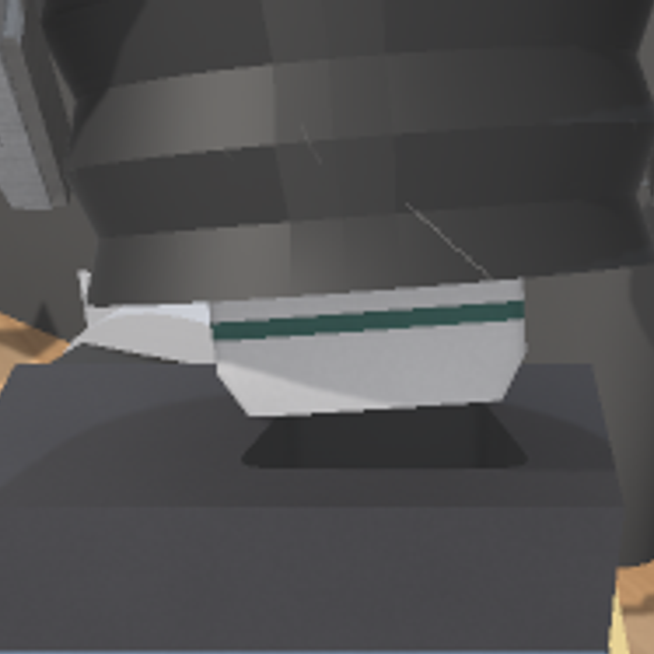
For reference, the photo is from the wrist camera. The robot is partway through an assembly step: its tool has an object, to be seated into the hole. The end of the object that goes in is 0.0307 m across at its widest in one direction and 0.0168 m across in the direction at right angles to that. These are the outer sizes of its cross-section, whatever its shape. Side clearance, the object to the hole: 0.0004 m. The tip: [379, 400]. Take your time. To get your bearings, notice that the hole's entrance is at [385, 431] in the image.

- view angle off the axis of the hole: 65°
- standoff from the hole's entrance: 7.3 mm
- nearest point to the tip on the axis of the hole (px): [384, 367]
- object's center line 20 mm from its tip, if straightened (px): [375, 195]
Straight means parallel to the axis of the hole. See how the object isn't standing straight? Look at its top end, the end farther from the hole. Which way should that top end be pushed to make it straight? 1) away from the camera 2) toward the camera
2
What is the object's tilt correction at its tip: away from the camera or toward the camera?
The tip needs 18° away from the camera.
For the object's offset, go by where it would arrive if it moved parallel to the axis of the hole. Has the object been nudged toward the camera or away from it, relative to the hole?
Toward it
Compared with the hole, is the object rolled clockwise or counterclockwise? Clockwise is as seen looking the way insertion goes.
clockwise
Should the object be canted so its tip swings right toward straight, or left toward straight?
Left
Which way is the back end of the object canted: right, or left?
It's canted left.
